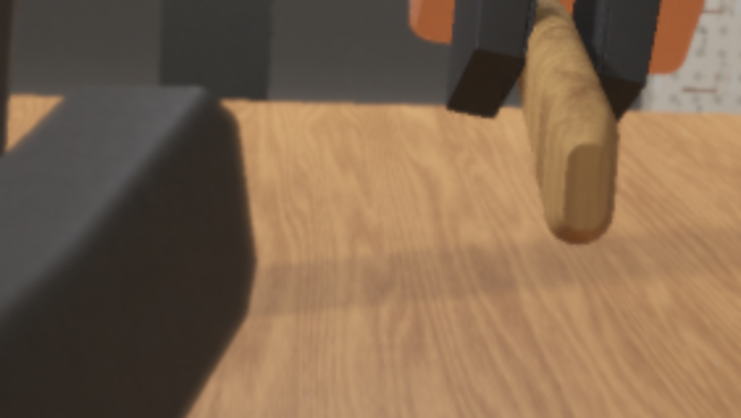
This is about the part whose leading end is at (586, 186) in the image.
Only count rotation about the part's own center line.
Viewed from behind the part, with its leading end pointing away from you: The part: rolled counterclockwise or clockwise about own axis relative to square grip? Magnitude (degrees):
Clockwise, 10.2°
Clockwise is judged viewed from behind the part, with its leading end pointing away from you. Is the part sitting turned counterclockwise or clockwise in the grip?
Clockwise
